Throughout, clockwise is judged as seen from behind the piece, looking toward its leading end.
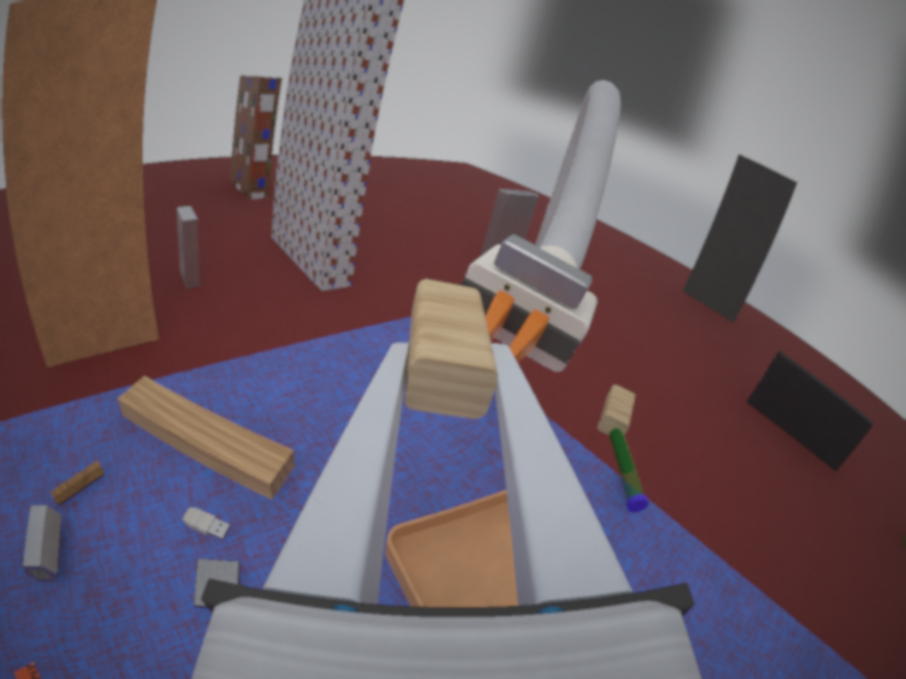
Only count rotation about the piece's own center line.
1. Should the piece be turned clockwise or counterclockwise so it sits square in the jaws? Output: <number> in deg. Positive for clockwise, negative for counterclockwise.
-12.2
